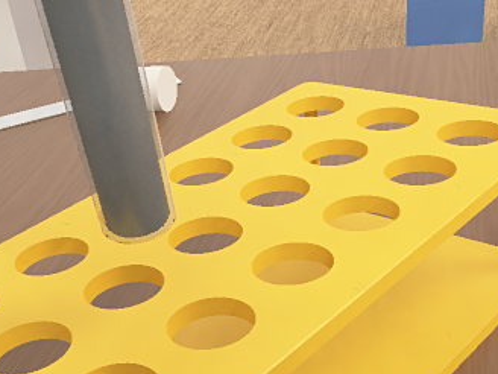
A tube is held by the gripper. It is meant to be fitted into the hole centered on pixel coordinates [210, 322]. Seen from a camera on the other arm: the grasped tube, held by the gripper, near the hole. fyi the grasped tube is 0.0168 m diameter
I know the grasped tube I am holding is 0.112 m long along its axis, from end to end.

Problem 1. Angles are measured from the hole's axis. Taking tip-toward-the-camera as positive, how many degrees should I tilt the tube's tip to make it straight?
4 degrees
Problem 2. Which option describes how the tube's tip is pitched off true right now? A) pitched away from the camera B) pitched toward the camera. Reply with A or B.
A
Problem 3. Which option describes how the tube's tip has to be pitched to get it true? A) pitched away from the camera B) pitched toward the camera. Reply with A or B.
B
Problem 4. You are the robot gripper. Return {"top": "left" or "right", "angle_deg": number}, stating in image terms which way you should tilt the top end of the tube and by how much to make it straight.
{"top": "right", "angle_deg": 2}
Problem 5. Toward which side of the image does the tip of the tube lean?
Right
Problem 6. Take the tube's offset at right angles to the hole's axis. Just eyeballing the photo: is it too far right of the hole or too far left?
It's too far left.
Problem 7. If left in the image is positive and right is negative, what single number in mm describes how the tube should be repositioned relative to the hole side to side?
-11.5 mm
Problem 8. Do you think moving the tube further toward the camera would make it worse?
No
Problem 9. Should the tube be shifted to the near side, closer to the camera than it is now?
Yes
